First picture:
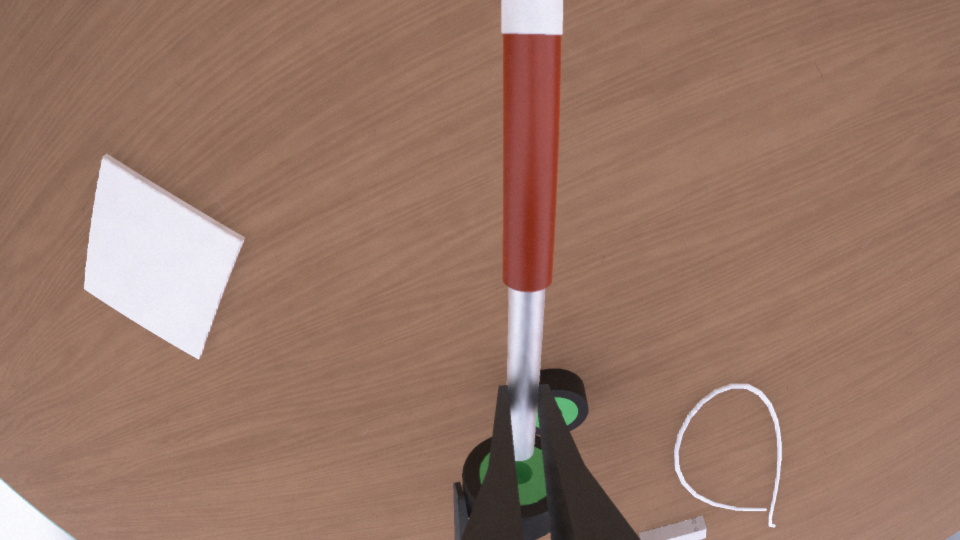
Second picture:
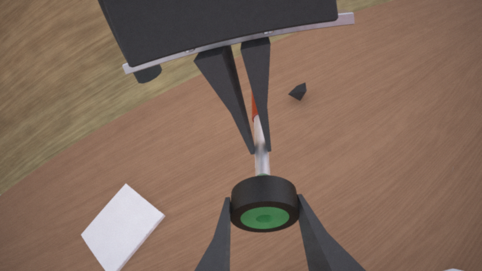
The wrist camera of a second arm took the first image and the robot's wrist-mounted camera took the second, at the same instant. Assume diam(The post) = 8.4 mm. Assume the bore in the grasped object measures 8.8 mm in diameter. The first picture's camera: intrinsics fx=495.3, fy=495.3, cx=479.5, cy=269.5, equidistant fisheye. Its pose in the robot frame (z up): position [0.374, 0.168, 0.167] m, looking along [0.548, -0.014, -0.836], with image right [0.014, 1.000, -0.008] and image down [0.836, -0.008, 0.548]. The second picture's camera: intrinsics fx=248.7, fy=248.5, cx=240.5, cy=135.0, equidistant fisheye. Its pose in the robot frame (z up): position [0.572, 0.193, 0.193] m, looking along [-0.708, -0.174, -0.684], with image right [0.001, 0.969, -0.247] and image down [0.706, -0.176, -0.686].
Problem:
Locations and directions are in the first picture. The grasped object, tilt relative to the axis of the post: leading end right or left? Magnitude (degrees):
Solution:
Right, 1 degree
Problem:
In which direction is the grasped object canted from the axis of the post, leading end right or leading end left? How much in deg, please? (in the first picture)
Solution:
Right, 1 degree
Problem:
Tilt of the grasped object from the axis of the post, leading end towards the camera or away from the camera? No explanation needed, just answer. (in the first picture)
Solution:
Towards
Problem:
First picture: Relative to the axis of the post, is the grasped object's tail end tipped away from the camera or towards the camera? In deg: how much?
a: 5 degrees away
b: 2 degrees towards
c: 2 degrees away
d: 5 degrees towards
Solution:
a
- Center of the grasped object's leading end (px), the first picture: (518, 472)
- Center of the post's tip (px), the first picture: (519, 450)
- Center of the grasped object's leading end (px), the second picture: (263, 193)
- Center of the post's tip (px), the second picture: (262, 178)
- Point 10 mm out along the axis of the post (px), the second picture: (263, 192)
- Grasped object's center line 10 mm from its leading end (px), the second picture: (264, 210)
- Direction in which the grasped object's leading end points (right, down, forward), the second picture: [0.02, -0.69, 0.72]
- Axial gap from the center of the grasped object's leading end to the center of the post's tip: 11 mm
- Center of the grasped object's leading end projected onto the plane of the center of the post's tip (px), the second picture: (263, 178)
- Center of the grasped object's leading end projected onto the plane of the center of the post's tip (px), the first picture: (519, 450)
